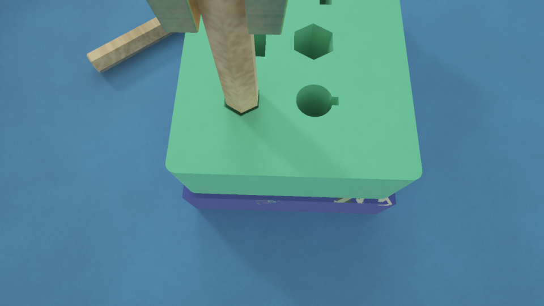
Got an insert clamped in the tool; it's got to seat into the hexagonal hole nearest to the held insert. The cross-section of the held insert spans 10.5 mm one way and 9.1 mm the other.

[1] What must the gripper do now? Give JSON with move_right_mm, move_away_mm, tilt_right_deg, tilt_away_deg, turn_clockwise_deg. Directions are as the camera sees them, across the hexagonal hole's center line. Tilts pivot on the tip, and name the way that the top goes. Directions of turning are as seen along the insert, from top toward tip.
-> {"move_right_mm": -0.3, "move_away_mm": 0.1, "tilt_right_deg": 0, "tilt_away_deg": 0, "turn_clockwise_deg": 0}
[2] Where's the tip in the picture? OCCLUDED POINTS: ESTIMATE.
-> (242, 98)
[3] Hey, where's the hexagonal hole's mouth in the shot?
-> (241, 98)
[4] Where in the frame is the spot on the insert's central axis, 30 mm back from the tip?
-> (230, 27)
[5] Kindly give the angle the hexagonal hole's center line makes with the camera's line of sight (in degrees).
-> 29.9°
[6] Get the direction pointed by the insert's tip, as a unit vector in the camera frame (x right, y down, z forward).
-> [0.00, 0.34, 0.94]
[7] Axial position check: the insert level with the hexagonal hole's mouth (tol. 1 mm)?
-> yes
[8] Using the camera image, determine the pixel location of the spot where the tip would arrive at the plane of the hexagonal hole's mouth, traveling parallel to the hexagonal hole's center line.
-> (242, 98)
